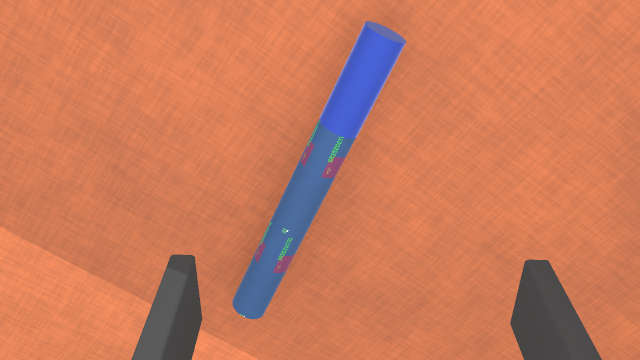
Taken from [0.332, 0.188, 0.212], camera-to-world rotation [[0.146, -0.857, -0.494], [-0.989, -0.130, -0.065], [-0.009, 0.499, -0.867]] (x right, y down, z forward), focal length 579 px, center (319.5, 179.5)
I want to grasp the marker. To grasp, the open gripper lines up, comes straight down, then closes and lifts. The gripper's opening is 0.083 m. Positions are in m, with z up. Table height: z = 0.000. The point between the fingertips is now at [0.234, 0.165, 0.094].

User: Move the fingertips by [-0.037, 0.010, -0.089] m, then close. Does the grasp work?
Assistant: Yes
